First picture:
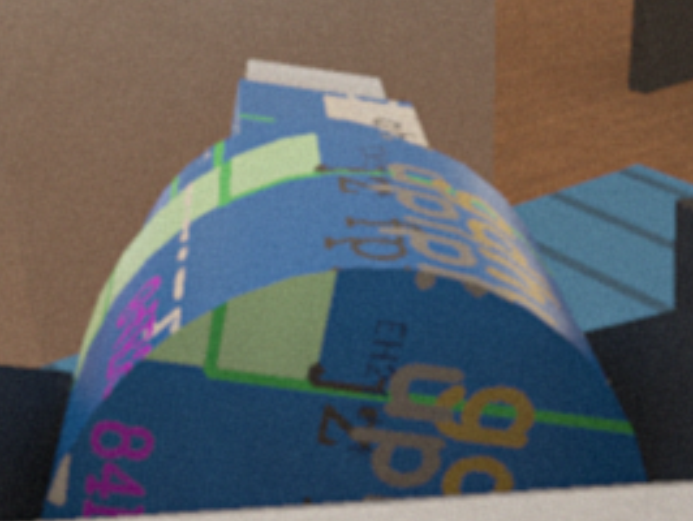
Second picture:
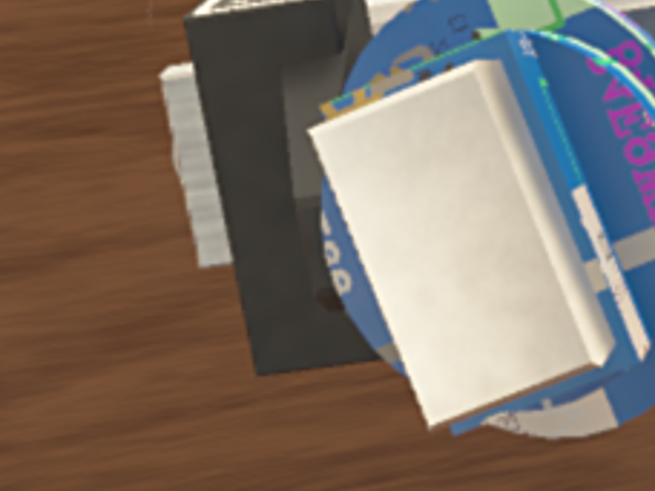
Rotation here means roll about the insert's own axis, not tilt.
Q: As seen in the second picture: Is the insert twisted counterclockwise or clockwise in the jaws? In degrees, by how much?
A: Counterclockwise, 14°
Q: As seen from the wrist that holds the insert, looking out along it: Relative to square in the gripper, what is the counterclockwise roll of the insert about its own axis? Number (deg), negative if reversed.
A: -14
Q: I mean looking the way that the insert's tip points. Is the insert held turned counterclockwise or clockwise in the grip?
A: Clockwise
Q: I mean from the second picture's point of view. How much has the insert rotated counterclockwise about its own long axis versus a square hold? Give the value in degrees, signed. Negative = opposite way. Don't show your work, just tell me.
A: 14
